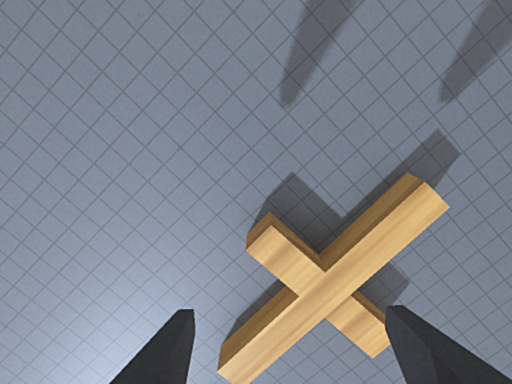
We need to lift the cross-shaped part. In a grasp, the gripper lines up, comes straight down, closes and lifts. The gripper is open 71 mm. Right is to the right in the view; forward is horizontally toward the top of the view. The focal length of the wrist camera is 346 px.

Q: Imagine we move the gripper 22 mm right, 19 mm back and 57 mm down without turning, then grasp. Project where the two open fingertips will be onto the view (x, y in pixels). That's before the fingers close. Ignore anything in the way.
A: [255, 285] and [385, 282]

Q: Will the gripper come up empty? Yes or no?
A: No

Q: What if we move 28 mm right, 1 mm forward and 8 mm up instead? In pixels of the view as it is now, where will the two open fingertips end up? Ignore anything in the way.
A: [271, 333] and [475, 329]

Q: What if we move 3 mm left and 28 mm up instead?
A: [169, 377] and [409, 373]

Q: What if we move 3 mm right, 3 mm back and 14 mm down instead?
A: [207, 305] and [379, 302]
